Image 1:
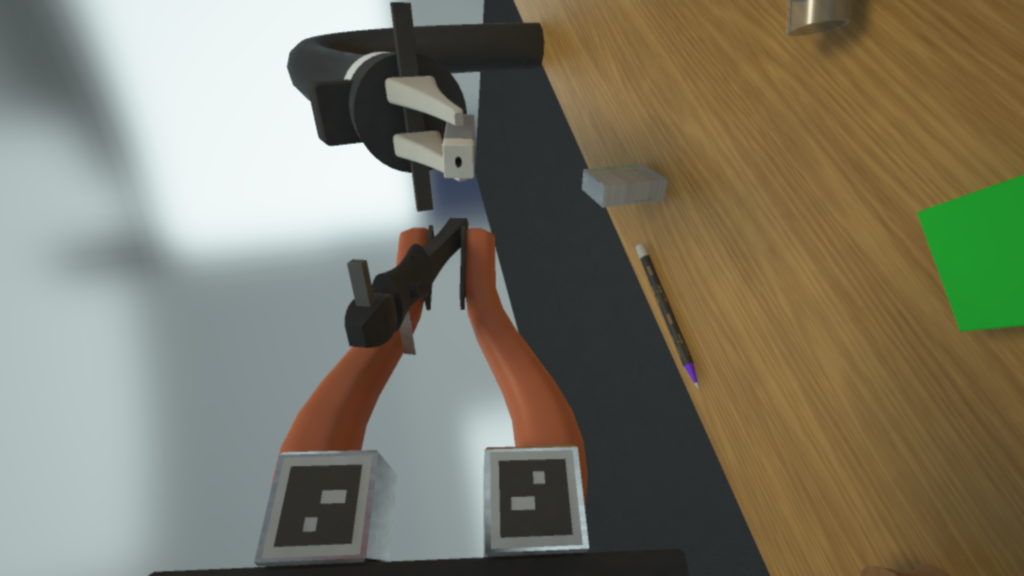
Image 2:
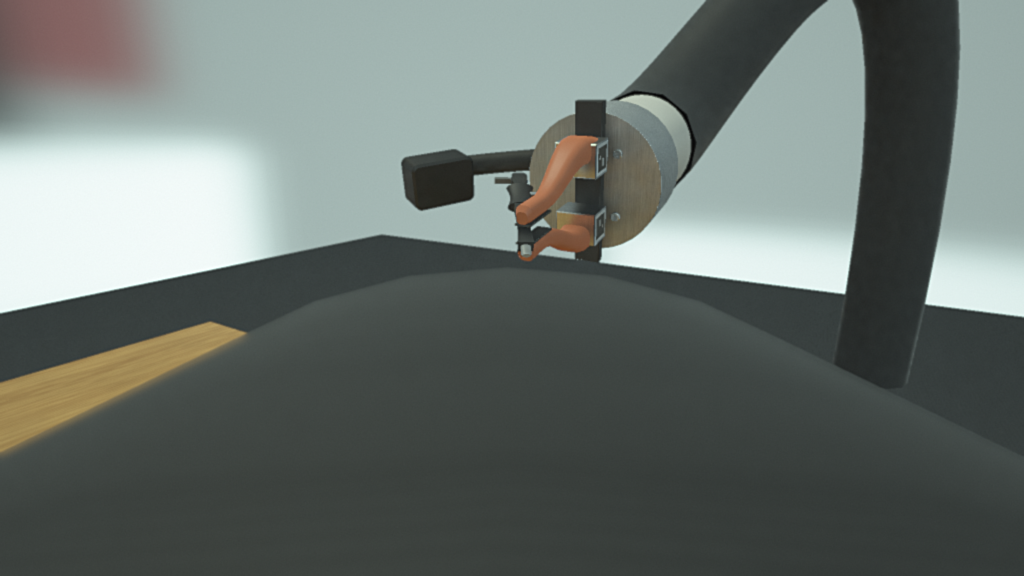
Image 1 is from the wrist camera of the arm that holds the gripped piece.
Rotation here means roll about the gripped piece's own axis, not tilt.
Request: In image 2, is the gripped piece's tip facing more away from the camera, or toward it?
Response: toward
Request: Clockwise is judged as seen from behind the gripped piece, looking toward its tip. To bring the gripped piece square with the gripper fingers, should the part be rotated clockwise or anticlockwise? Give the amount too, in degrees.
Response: clockwise, 4 degrees
